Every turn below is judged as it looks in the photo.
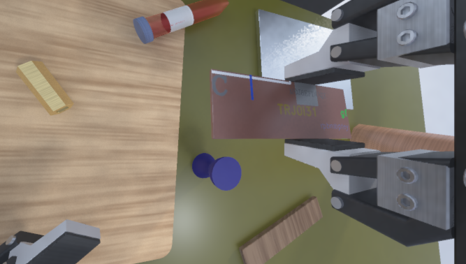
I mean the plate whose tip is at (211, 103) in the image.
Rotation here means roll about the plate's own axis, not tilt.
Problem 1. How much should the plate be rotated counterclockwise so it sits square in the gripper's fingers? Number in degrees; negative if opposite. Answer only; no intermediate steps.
-11.3
